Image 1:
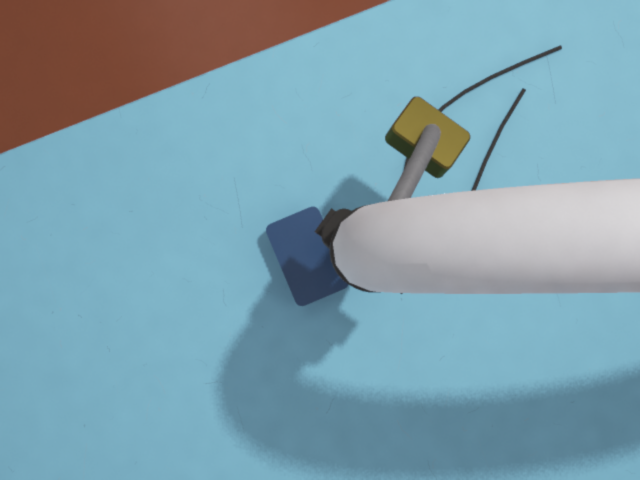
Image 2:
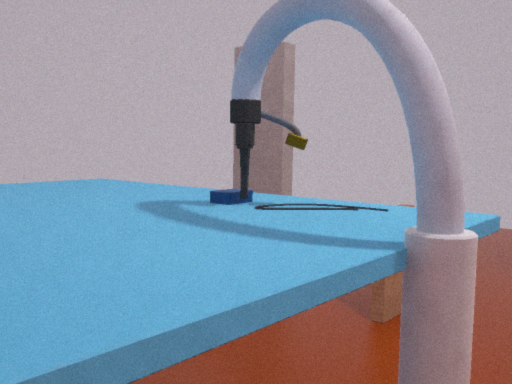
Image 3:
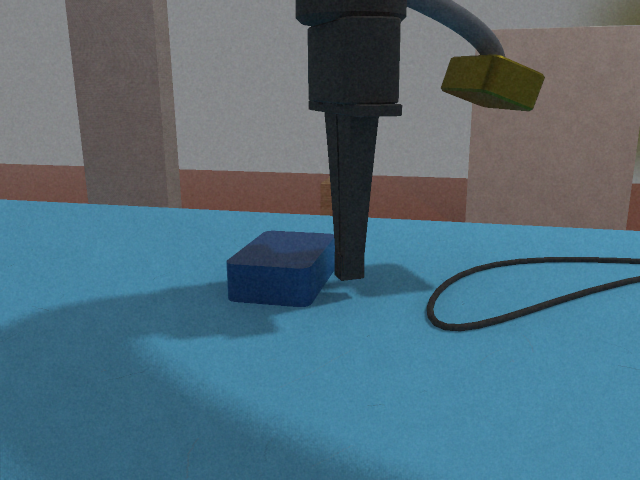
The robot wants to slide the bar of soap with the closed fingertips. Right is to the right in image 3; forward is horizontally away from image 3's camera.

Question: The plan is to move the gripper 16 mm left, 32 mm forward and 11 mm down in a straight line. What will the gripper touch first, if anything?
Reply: The bar of soap
